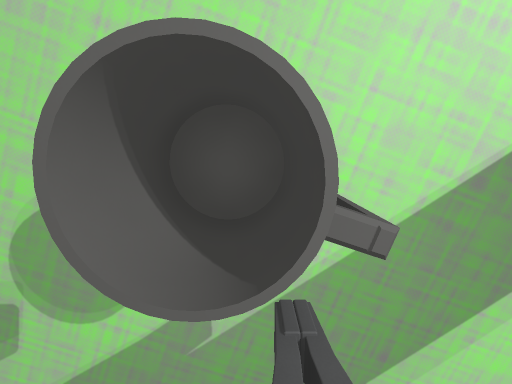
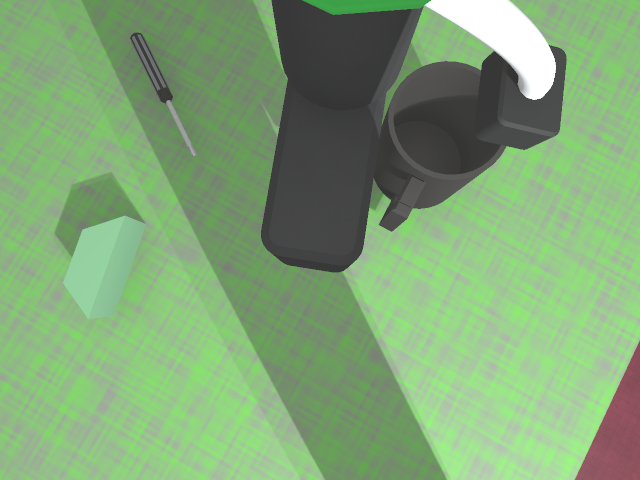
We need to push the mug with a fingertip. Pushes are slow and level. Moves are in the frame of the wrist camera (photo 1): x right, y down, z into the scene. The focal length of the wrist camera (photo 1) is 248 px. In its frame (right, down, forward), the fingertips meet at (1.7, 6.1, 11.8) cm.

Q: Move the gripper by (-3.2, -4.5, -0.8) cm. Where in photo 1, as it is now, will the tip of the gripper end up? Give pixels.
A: (222, 228)

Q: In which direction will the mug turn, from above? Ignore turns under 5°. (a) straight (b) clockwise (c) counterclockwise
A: b

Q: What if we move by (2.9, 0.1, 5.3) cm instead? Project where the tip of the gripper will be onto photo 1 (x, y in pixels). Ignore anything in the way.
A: (322, 282)

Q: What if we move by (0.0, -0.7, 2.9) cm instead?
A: (284, 282)

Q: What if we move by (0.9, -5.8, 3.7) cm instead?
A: (298, 196)

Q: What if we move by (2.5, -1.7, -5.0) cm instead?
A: (408, 356)

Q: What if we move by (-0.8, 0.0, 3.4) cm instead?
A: (270, 292)

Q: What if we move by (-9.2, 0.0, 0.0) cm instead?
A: (99, 321)
